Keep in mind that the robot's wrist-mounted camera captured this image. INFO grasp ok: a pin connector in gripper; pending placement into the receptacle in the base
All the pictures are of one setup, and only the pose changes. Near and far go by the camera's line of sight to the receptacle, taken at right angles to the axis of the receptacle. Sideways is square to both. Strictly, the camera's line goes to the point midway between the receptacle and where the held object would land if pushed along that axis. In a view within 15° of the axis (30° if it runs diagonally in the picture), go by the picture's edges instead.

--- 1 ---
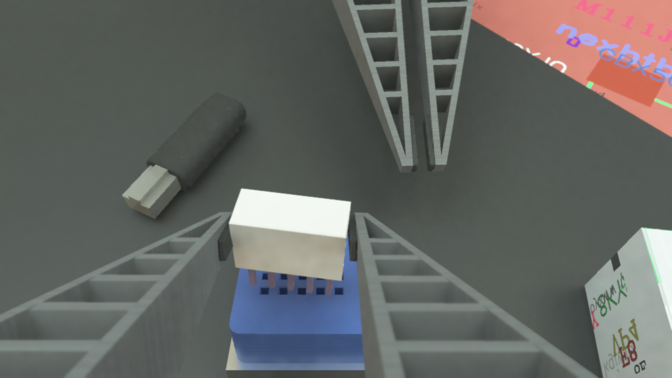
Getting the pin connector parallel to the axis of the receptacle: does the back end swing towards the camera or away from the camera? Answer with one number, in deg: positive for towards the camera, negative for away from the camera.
-5

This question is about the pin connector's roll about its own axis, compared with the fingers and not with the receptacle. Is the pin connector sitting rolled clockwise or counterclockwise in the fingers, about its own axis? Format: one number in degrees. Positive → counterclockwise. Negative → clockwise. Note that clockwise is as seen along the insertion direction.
-7
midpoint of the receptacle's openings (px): (302, 283)

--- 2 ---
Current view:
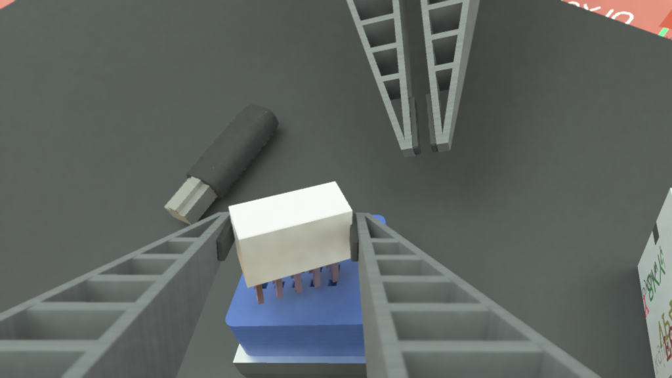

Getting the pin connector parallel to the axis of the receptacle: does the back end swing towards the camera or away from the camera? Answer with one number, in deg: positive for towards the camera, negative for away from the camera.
-8

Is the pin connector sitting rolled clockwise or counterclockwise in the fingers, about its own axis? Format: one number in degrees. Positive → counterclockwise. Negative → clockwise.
21
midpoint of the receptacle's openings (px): (298, 276)

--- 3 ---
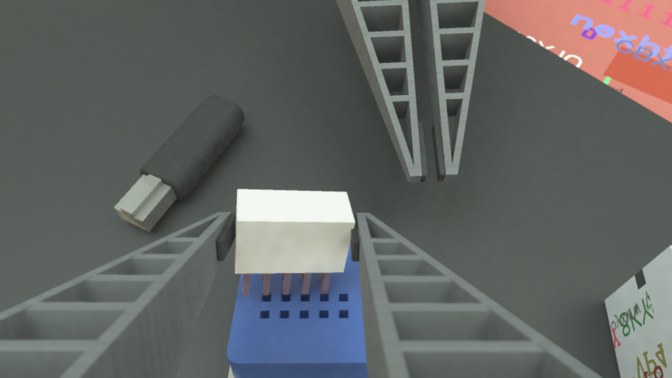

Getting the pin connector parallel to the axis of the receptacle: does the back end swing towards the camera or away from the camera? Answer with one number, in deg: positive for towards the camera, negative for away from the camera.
4

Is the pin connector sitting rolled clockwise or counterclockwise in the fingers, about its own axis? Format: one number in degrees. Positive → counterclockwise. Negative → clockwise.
9
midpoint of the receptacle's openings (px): (304, 305)
